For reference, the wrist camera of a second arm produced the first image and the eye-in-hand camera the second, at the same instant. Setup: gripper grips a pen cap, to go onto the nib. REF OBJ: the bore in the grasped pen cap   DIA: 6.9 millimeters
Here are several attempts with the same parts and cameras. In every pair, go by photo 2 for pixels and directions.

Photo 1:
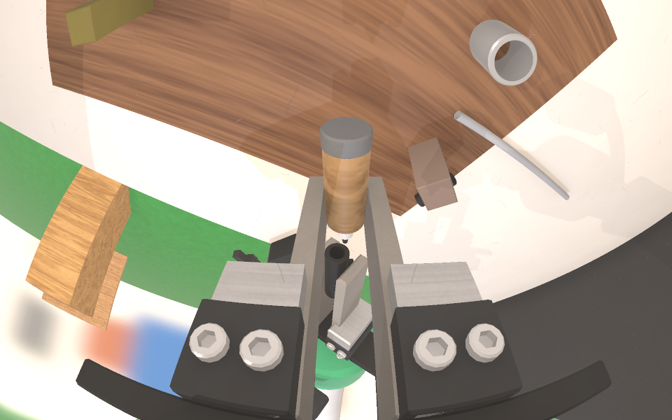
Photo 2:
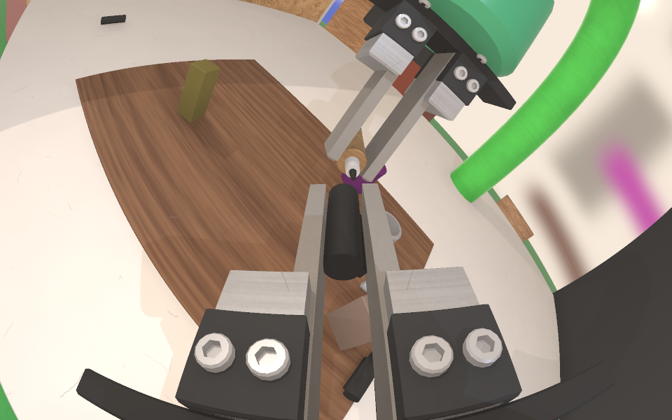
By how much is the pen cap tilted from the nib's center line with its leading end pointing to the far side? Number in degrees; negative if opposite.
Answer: 3
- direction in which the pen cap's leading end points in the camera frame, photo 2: [0.03, -0.61, 0.79]
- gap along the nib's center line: 11.1 mm

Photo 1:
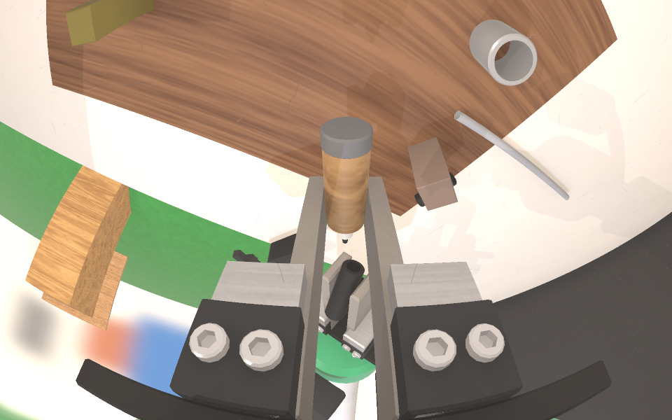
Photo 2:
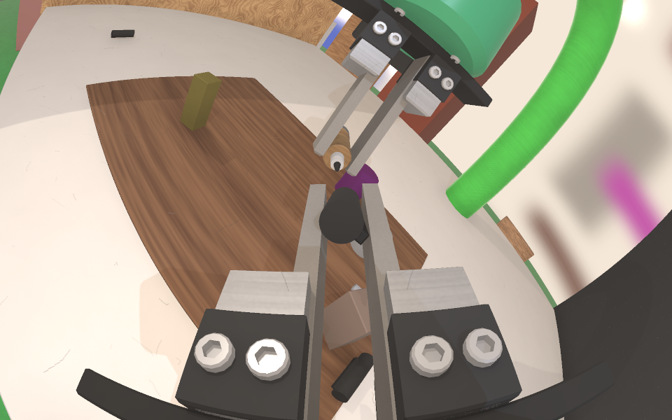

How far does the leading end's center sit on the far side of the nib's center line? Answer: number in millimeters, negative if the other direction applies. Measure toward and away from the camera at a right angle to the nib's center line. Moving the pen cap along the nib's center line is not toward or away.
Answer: 3.2

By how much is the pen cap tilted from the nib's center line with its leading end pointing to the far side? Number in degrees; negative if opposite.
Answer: 24
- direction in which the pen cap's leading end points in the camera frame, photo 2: [0.05, -0.20, 0.98]
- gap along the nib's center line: 20.6 mm

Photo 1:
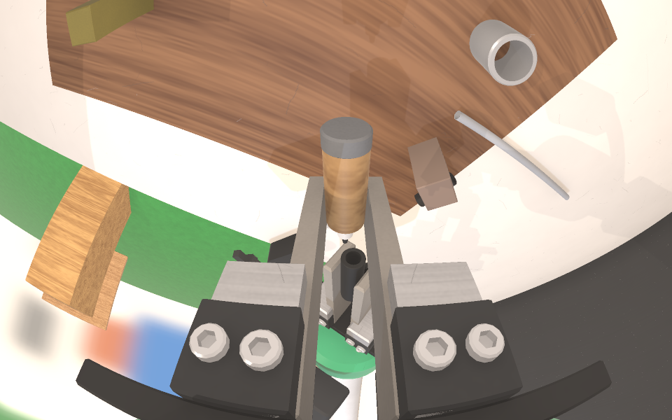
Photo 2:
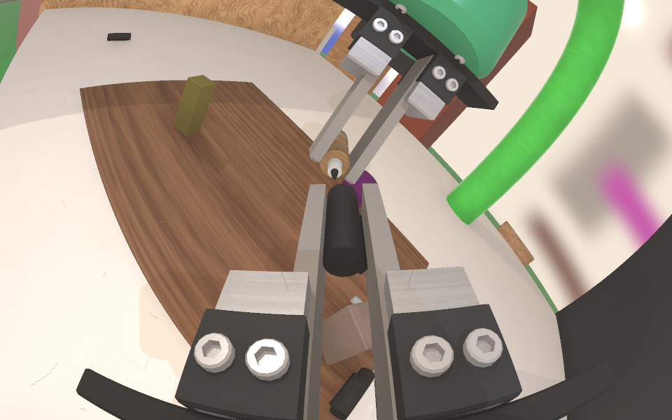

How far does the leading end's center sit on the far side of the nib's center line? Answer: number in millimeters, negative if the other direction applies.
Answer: 2.1

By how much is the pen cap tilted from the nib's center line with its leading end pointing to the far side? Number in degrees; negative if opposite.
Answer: 0
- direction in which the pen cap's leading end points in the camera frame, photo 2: [0.01, -0.56, 0.83]
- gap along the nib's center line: 11.7 mm

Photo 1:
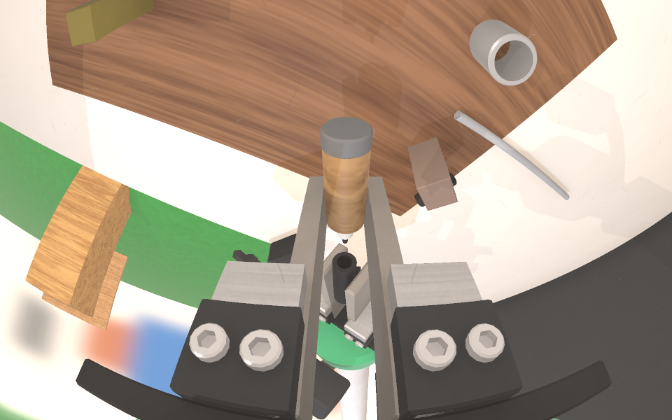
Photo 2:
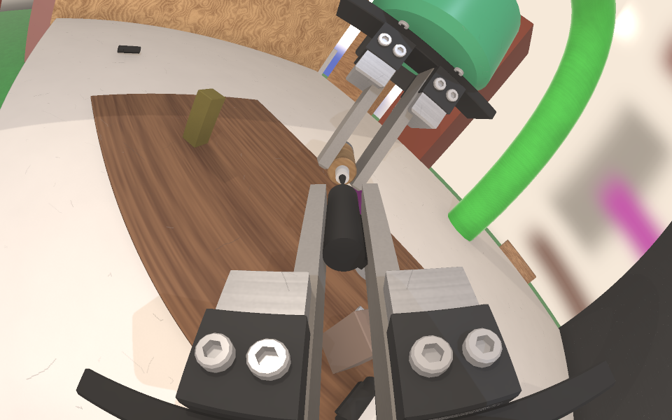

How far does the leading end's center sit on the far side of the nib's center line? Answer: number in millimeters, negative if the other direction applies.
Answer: 0.0

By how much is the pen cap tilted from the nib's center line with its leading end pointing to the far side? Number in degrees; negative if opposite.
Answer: 0
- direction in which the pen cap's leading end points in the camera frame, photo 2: [0.01, -0.49, 0.87]
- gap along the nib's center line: 14.9 mm

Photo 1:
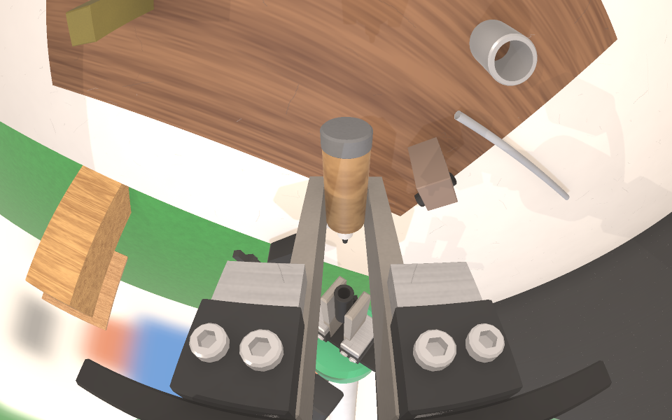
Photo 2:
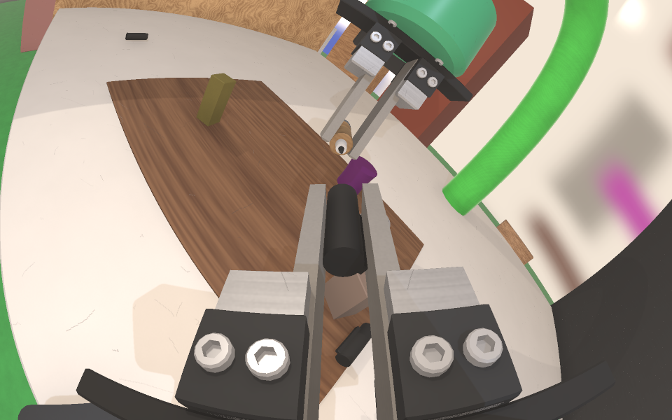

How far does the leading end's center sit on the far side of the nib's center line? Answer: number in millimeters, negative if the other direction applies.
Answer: 0.0

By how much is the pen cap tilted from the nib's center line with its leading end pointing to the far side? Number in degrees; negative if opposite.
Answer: 0
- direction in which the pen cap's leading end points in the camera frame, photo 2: [0.01, -0.56, 0.83]
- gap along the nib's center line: 46.3 mm
